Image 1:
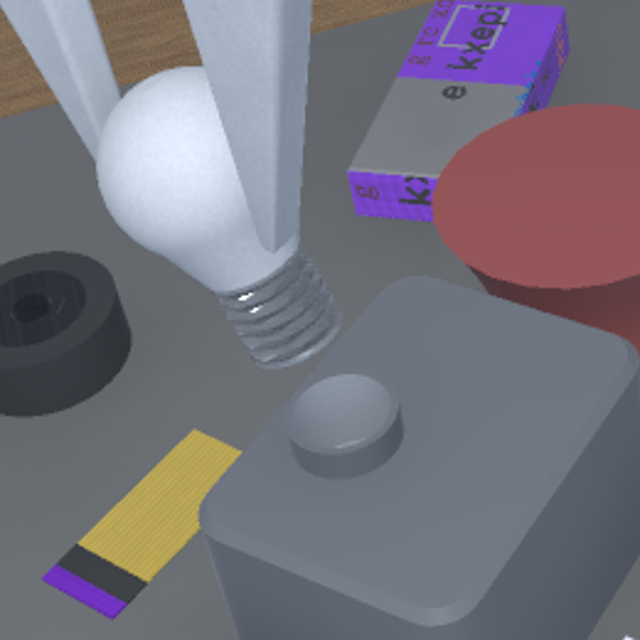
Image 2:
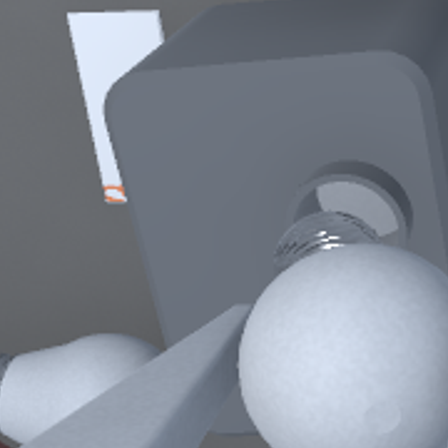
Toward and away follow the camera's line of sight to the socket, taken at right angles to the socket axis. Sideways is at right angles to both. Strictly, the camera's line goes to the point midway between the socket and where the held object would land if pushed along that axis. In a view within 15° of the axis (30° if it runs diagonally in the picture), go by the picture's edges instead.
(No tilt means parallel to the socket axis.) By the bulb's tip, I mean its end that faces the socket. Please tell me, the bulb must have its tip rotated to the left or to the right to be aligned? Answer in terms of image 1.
To the left.
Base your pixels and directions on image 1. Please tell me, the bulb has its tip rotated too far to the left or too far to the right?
Too far to the right.
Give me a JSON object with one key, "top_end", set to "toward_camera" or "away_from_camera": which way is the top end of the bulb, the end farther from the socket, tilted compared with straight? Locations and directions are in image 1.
{"top_end": "away_from_camera"}
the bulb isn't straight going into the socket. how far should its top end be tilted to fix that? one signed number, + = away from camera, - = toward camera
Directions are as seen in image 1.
-14°
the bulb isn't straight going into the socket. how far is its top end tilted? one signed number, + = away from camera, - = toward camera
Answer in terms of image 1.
+14°
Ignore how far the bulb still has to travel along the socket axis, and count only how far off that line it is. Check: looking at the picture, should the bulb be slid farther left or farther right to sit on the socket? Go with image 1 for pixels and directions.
Farther right
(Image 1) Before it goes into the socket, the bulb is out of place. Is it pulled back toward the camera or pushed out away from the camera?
Pulled back
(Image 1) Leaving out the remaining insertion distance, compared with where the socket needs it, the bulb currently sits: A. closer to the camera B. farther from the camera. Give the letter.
A
